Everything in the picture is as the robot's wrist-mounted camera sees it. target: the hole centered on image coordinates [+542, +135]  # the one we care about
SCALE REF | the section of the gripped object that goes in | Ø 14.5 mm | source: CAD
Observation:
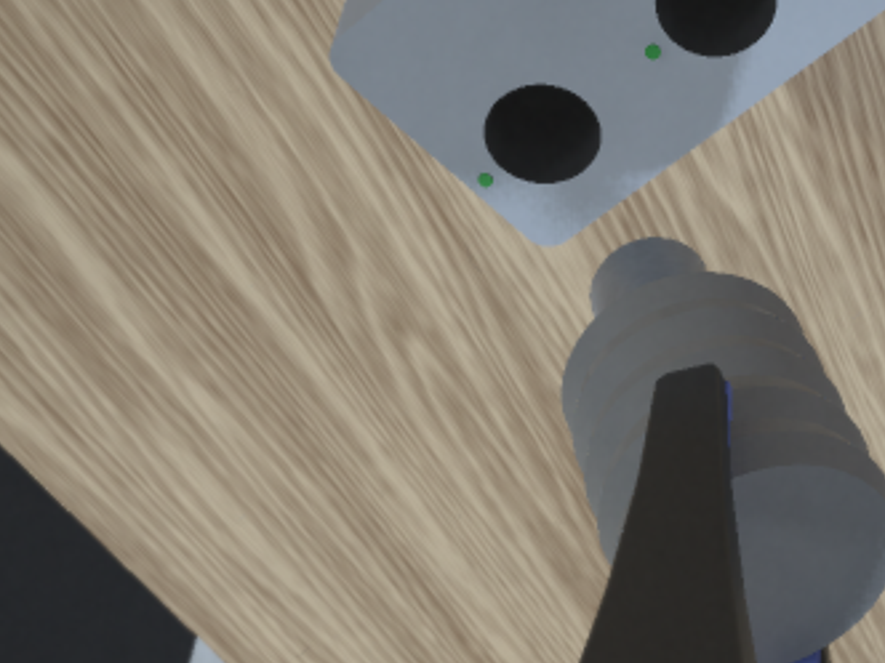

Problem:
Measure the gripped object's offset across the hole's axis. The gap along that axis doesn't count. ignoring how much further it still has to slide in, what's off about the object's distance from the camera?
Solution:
it's too far
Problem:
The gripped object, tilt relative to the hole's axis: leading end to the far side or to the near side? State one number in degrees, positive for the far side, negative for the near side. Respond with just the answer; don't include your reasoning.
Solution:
6.0
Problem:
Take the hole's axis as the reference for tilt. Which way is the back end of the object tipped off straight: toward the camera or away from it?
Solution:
The back end is tipped toward the camera.
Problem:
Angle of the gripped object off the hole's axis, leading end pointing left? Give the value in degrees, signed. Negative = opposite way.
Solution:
10.4
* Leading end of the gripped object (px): [648, 287]
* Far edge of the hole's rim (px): [544, 183]
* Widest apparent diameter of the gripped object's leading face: 115 px
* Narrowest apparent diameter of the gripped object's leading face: 95 px
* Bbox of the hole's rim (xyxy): [484, 84, 601, 183]
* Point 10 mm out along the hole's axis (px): [540, 177]
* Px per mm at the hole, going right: 7.7
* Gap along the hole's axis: 27.0 mm
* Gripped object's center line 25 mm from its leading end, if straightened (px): [656, 432]
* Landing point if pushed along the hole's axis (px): [642, 164]
